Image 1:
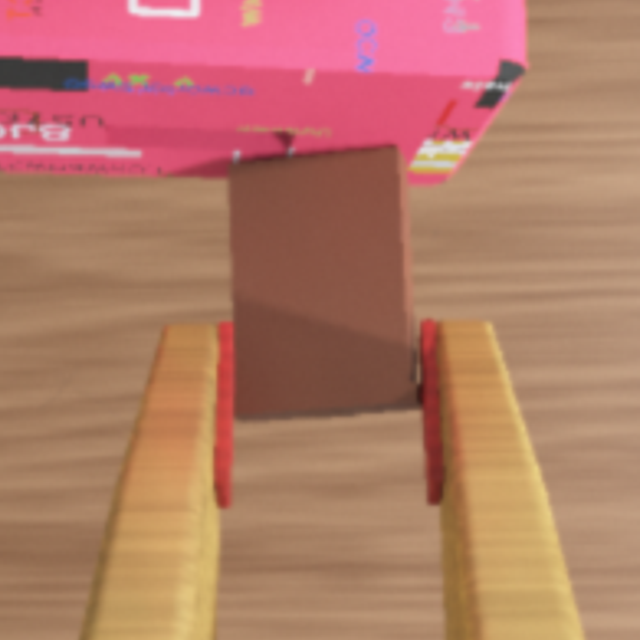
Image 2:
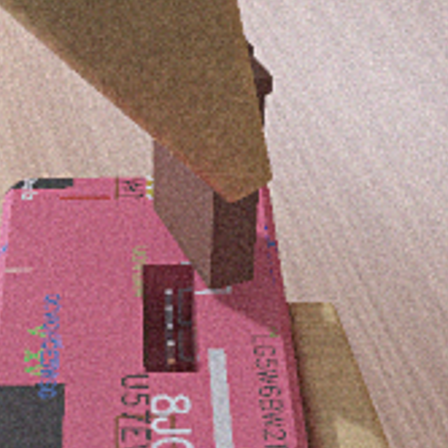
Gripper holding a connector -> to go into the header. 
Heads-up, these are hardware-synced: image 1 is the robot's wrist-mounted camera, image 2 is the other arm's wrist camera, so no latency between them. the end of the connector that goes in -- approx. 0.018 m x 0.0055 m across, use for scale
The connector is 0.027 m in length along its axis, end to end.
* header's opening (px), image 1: [200, 139]
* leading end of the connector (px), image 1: [317, 160]
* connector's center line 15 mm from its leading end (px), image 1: [323, 301]
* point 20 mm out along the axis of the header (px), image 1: [200, 334]
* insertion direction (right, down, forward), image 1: [-0.01, -0.99, 0.12]
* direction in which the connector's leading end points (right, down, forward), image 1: [-0.04, -0.99, 0.11]
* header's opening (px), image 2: [169, 315]
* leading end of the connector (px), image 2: [200, 244]
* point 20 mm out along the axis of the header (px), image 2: [170, 167]
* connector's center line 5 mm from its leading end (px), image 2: [201, 209]
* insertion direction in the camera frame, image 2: [0.02, 0.70, 0.72]
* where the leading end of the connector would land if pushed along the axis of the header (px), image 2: [200, 247]
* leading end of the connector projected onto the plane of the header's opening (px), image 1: [317, 157]
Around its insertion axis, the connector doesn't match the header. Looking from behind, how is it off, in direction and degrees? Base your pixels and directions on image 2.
Counter-clockwise by 20°
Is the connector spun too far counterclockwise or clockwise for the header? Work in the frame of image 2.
Counterclockwise
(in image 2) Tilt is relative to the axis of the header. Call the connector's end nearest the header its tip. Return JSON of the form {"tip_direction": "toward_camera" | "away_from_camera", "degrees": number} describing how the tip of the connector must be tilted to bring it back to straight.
{"tip_direction": "away_from_camera", "degrees": 2}
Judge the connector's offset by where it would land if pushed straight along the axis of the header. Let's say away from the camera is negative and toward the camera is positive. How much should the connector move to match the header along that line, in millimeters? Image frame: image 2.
+12.7 mm
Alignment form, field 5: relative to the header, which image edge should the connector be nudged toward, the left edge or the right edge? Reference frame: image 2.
Left edge
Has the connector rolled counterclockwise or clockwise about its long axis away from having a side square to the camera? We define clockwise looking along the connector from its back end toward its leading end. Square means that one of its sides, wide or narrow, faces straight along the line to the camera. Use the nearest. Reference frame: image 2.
counterclockwise
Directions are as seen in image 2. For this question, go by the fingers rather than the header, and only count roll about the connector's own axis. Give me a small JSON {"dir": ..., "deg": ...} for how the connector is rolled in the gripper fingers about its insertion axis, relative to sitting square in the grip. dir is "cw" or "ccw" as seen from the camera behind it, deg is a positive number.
{"dir": "ccw", "deg": 12}
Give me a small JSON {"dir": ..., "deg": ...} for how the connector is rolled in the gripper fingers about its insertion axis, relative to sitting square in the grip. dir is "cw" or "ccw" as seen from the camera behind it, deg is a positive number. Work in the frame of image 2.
{"dir": "ccw", "deg": 12}
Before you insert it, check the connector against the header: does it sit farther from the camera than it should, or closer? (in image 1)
Farther
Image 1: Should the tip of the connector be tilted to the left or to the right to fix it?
The tip should be tilted to the right.
